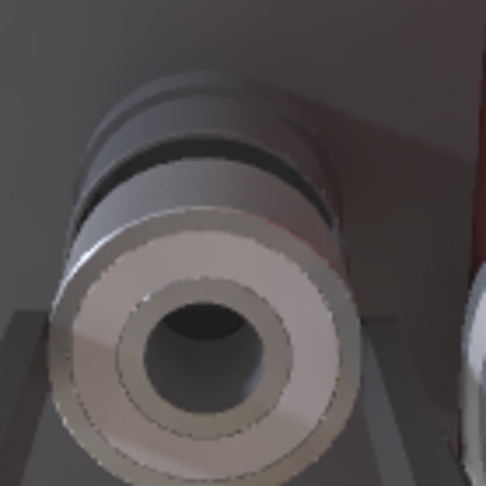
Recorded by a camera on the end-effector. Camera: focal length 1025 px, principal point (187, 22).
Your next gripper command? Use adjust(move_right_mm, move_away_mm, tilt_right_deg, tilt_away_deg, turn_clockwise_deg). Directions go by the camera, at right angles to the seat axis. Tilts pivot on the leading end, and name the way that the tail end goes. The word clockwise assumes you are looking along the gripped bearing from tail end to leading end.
adjust(0.0, 0.0, 0, 0, 0)

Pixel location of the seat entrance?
(205, 266)

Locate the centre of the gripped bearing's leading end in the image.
(205, 292)

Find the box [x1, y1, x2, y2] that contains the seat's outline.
[72, 138, 339, 389]

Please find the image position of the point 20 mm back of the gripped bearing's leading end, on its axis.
(204, 356)

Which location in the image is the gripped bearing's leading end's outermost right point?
(345, 294)

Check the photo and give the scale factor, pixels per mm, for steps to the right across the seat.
6.1

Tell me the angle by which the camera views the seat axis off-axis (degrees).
24°

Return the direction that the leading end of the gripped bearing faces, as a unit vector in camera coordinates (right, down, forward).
[0.02, -0.18, 0.98]

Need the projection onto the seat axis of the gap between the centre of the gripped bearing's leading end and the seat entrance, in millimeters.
9 mm

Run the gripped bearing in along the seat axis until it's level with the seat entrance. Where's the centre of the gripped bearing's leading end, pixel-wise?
(205, 266)

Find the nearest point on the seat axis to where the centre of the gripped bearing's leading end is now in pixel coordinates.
(205, 292)
